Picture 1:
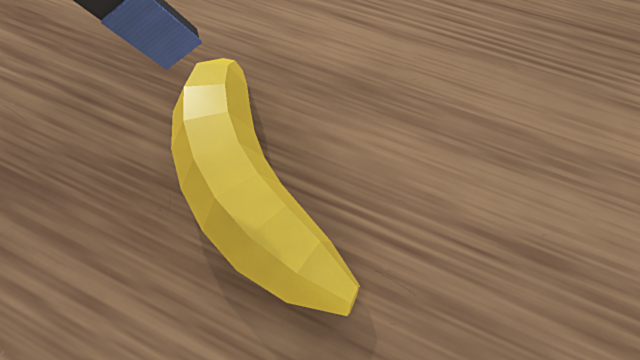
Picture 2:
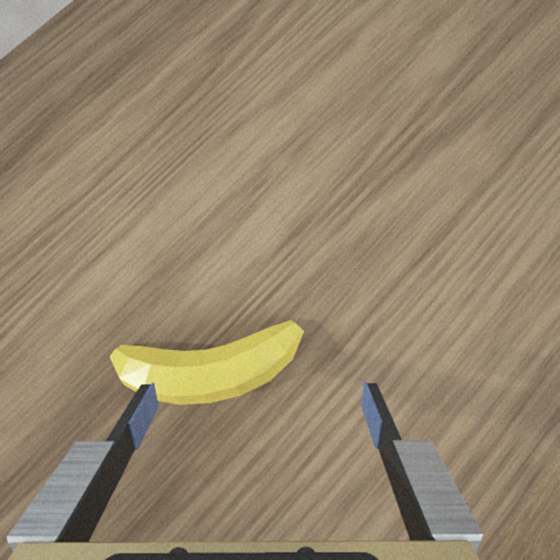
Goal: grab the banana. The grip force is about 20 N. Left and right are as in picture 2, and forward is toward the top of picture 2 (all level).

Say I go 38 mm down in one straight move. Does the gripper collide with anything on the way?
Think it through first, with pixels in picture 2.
Path of the gripper's tip: [259, 394] to [263, 380]
Height above the table: 61 mm to 23 mm
After 29 mm, a finger hits the banana at [177, 393].
Answer: Yes.
